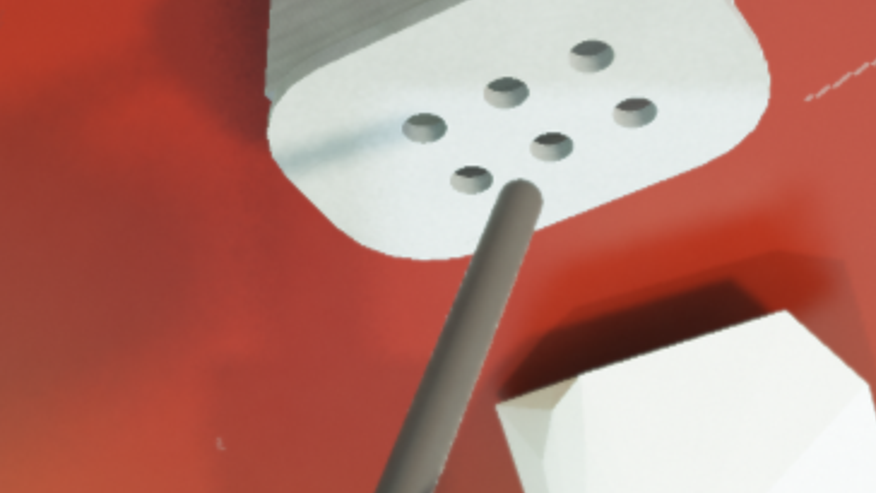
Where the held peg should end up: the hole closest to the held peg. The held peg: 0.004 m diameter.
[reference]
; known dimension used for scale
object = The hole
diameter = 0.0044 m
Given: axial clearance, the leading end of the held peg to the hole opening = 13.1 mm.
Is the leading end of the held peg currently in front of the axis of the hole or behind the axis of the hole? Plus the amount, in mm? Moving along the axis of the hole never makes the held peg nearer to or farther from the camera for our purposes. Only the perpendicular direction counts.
1.9 mm in front
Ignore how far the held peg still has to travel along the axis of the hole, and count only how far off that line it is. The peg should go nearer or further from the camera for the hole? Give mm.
Further, 1.9 mm.
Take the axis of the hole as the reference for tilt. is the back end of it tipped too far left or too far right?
left
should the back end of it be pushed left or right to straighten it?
right
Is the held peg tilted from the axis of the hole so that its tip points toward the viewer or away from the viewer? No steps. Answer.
away
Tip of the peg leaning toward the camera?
No
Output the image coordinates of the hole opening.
(506, 93)
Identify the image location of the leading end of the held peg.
(526, 185)
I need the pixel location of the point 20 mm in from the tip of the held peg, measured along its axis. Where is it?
(454, 366)
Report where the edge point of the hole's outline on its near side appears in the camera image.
(504, 77)
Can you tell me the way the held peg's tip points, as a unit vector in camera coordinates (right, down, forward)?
[0.36, -0.60, 0.71]
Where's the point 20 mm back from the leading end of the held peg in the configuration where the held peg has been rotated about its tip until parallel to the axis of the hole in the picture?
(546, 382)
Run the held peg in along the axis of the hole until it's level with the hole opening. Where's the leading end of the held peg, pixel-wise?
(515, 78)
